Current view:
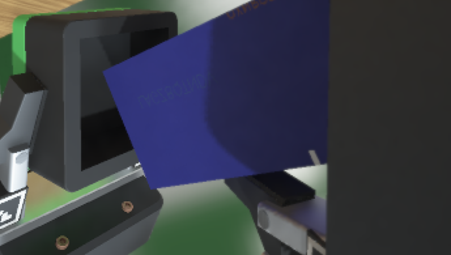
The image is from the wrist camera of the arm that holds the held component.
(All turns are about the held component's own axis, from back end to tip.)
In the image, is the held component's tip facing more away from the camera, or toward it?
Away
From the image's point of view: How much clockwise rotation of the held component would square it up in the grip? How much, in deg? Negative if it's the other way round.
8
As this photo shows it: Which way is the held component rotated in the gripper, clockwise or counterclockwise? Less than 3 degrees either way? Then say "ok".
Counterclockwise
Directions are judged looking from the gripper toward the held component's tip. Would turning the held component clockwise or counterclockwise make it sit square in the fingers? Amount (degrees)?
Clockwise, 8 degrees
